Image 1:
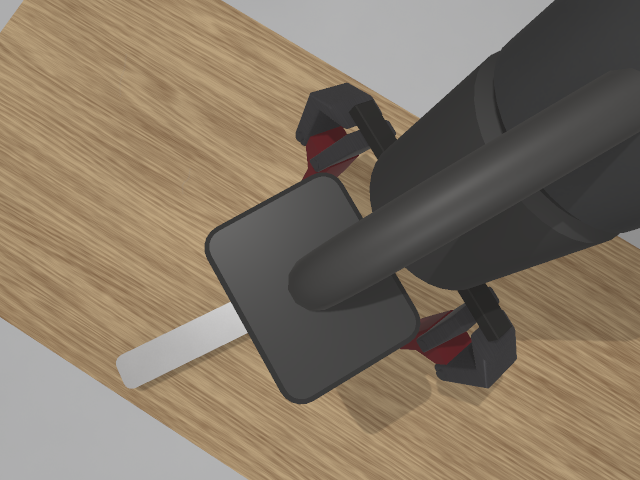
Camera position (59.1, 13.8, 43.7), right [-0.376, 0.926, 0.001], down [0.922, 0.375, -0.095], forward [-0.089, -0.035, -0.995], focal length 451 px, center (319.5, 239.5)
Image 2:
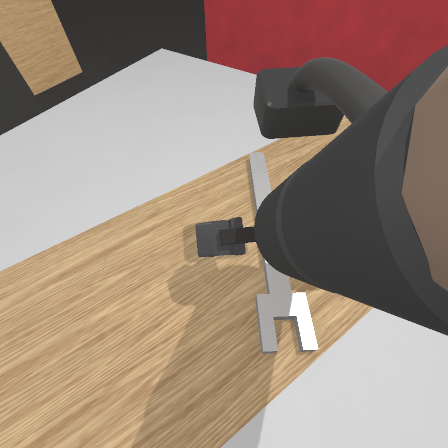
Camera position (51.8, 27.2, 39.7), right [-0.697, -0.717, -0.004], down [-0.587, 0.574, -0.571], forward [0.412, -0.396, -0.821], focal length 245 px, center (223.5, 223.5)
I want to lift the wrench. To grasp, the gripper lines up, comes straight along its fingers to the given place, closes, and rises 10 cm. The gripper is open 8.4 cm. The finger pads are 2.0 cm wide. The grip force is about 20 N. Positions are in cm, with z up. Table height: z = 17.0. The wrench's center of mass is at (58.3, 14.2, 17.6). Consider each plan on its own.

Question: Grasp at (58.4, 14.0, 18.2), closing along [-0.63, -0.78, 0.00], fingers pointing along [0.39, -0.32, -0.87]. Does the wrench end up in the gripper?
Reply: Yes

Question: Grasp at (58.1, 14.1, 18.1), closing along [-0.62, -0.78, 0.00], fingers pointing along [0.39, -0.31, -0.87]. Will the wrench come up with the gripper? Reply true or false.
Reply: true
